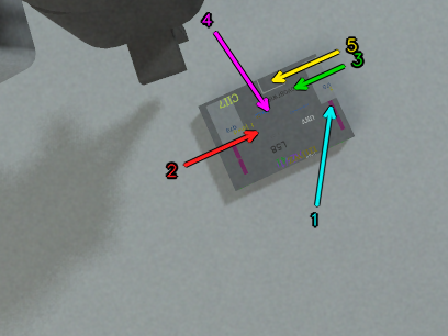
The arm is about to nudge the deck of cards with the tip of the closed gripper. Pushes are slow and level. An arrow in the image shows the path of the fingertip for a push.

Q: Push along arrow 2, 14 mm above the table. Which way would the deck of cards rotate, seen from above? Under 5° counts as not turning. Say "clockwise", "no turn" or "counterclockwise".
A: no turn
